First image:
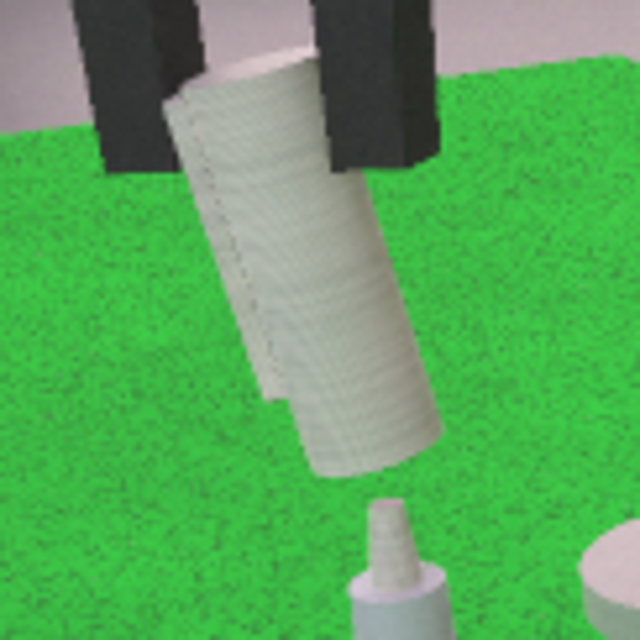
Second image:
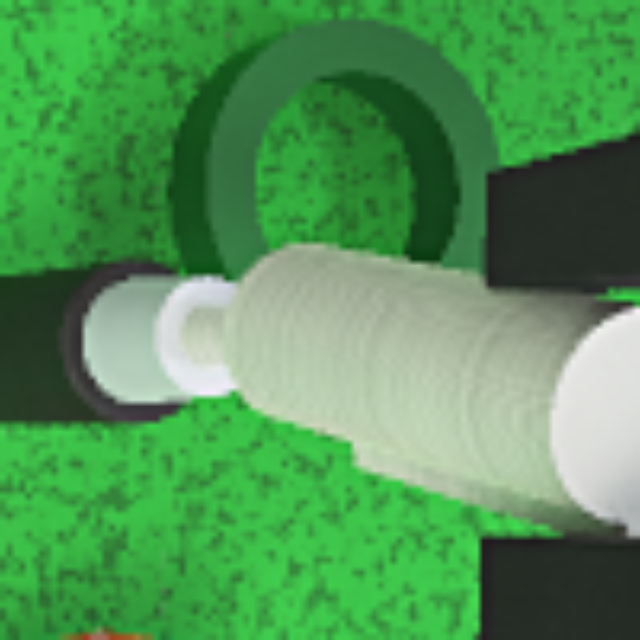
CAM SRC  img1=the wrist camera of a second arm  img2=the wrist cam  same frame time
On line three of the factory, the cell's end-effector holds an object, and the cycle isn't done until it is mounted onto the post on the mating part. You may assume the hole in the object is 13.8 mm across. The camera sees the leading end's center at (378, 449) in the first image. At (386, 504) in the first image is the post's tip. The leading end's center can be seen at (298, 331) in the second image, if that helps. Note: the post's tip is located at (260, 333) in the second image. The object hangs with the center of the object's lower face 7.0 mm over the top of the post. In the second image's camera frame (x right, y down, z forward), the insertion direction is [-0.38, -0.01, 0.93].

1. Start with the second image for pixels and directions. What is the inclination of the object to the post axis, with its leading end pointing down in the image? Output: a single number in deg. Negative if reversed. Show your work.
Leading end at (298, 331)
30 mm back along its center line: (499, 381)
If it were straight, that would be at (487, 319)
The difference has a component of 62.9 px down in the image
At about 12.6 px/mm, that's 62.9 / 12.6 = 5.0 mm
Its tail end leans asin(5.0 / 30) = 10° that way, so its leading end points up in the image
Answer: -10

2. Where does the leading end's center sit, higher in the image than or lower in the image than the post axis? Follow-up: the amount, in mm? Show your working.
Leading end at (298, 331), post at (260, 333)
Gap along the axis ≈ 7.0 mm
Pushed straight on, it lands at (260, 334)
Its miss has a component of 1.3 px down in the image
Scale that way ≈ 10.77 px/mm
Offset = 1.3 / 10.77 = 0.1 mm
Answer: 0.1 mm lower
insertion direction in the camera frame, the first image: [0.07, 0.95, 0.32]
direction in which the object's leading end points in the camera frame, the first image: [0.24, 0.92, 0.32]
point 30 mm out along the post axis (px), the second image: (439, 321)
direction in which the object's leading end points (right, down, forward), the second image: [-0.41, -0.17, 0.89]
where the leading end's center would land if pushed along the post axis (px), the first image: (385, 504)

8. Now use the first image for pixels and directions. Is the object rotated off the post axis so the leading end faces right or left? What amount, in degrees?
10° right
